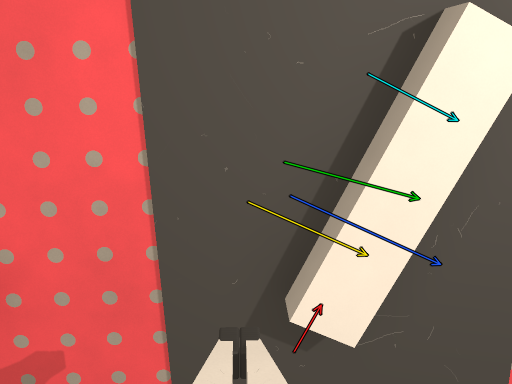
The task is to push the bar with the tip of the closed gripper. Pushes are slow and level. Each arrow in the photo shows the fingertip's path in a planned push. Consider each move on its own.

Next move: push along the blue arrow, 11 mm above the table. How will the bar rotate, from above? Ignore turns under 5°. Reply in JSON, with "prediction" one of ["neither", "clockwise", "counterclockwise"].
{"prediction": "counterclockwise"}

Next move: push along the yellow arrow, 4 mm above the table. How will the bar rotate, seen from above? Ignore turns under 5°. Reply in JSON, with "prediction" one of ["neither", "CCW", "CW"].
{"prediction": "CCW"}

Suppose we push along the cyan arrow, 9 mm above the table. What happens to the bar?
It slides, and turns clockwise by about 25° (seen from above).
